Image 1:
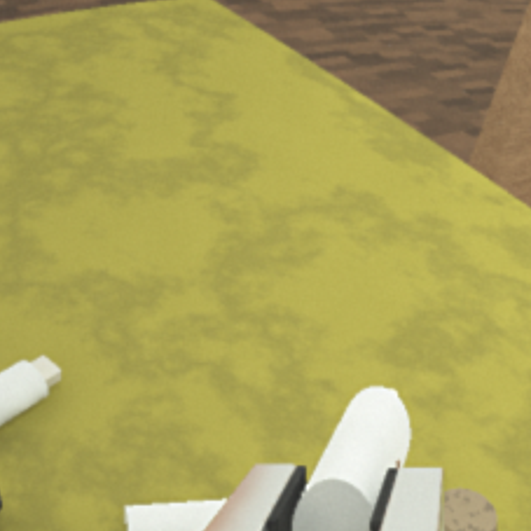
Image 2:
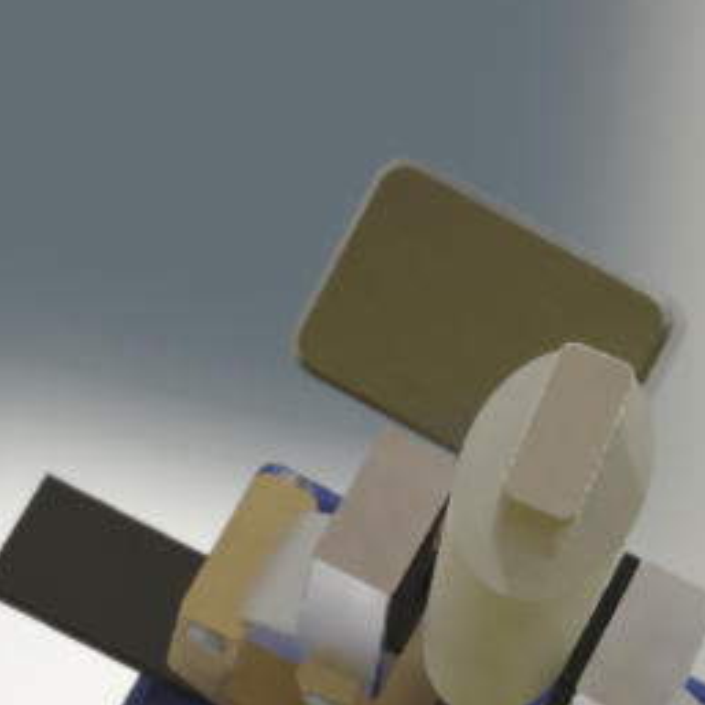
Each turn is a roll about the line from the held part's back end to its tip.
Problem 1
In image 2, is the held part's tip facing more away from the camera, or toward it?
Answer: toward

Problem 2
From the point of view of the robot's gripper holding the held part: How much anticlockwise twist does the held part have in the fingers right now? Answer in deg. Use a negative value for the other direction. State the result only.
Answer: -5

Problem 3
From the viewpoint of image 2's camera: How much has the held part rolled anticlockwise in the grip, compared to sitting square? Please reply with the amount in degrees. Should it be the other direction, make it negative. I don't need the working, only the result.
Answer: 5

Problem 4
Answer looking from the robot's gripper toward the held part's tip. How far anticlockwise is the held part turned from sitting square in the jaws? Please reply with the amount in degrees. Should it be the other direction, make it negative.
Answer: -5
